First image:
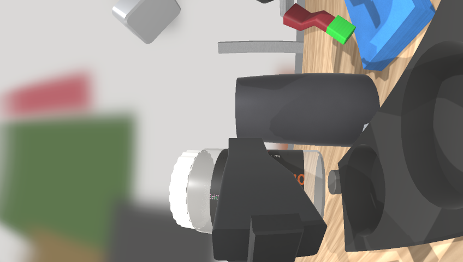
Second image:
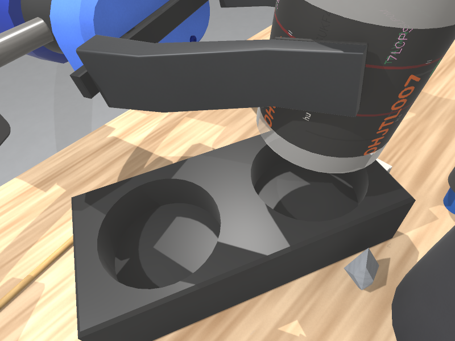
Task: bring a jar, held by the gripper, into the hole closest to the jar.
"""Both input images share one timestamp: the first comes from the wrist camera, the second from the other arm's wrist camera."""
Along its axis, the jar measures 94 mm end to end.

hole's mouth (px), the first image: (361, 190)
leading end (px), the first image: (318, 195)
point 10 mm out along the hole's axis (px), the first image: (348, 191)
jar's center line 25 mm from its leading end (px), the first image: (282, 195)
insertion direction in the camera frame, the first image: [0.99, 0.00, -0.11]
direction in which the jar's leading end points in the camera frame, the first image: [0.96, 0.01, -0.26]
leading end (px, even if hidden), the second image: (317, 127)
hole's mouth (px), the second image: (307, 172)
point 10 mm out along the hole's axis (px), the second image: (309, 160)
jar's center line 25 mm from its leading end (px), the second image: (334, 84)
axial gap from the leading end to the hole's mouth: 32 mm
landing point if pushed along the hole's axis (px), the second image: (310, 168)
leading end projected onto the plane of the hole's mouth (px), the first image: (359, 193)
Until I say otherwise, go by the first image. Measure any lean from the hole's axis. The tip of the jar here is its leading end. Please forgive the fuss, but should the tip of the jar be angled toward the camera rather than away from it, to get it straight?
No
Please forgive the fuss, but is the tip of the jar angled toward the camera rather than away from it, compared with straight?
Yes
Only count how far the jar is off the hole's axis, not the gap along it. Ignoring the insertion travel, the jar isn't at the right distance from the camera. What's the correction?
Bring it closer to the camera.
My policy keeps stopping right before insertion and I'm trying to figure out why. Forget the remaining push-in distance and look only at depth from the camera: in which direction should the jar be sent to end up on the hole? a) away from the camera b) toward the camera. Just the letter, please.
b
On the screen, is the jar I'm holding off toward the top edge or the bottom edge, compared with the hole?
bottom
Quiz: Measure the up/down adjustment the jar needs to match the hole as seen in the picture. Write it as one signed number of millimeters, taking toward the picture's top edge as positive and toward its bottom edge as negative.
+2 mm
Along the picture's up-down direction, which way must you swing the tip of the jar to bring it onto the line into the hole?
Upward
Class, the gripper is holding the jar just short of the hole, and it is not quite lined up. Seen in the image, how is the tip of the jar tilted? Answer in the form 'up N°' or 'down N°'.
down 3°
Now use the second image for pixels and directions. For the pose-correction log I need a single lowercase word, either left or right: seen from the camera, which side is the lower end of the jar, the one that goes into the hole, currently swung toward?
left
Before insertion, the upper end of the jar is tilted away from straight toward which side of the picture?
Right
